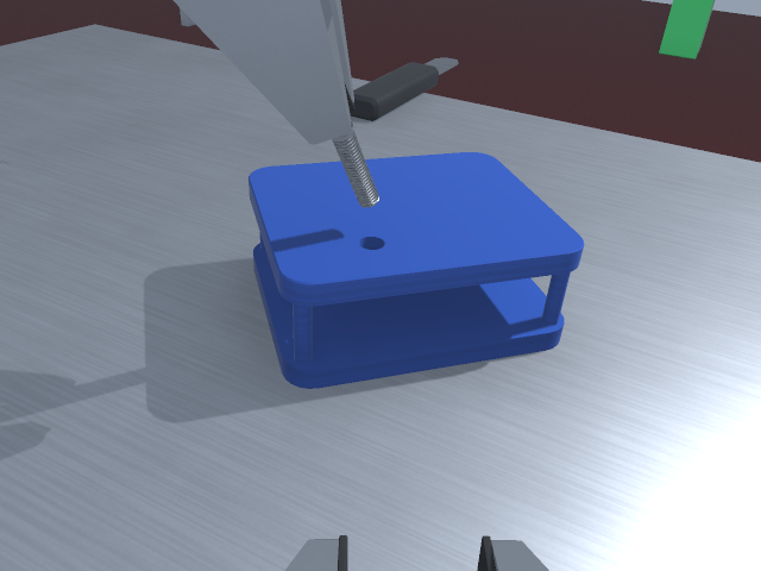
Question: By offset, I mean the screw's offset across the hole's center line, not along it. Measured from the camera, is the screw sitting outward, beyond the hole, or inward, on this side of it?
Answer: Outward
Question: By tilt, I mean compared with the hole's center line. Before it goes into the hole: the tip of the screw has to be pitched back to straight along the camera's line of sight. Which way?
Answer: Toward the lens
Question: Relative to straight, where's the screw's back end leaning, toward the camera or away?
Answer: It's leaning toward the camera.
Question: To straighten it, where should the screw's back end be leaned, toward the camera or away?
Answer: It should be leaned away from the camera.
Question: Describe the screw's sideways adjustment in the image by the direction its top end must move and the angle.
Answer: Right, 18.4°
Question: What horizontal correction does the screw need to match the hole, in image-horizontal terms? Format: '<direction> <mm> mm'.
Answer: right 1.3 mm
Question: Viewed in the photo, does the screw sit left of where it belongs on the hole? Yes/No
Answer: Yes
